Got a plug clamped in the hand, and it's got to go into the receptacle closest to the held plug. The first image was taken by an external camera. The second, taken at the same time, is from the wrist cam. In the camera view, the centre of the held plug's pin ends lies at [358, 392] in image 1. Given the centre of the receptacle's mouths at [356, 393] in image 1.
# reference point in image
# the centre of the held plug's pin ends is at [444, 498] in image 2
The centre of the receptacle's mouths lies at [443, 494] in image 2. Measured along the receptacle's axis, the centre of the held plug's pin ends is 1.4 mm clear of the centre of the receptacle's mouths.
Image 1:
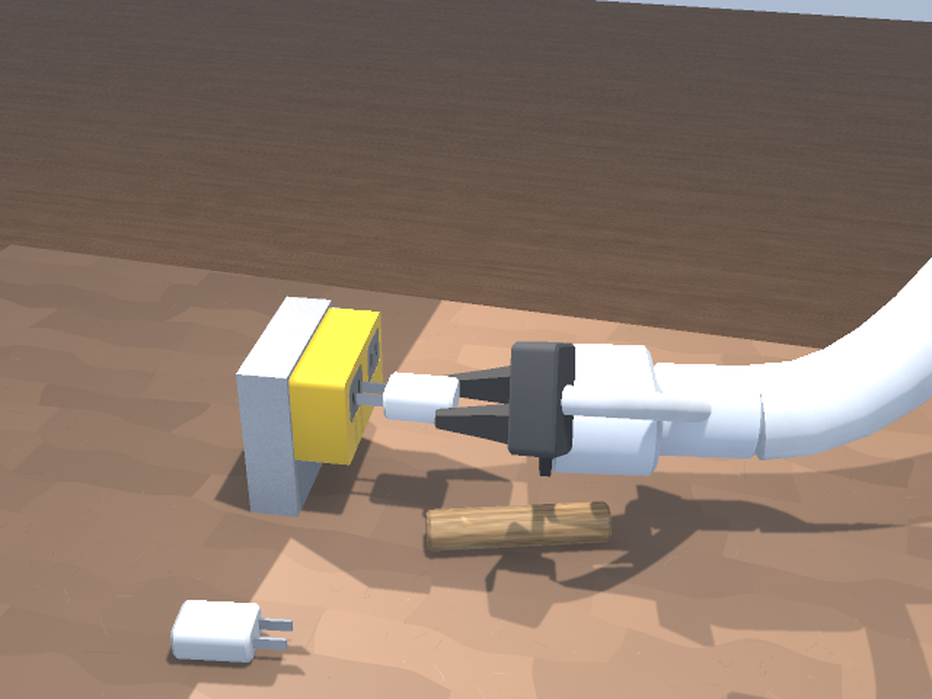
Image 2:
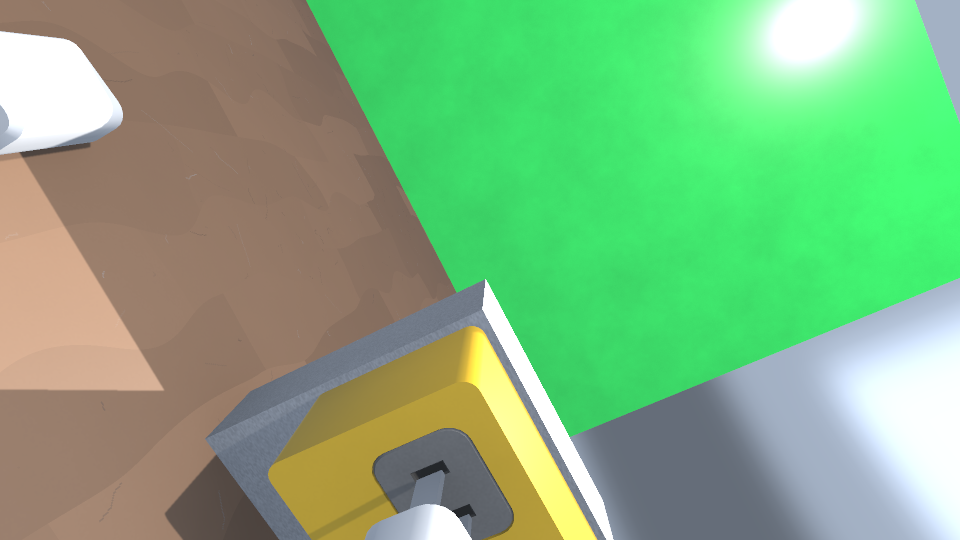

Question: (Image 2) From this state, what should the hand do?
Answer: It's lined up and straight, so slide it straight in.
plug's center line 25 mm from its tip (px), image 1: [403, 396]
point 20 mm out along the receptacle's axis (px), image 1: [391, 396]
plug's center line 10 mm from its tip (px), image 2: [439, 533]
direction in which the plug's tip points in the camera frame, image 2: [0.04, -0.27, 0.96]
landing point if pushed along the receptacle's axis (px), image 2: [445, 494]
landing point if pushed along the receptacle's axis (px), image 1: [356, 392]
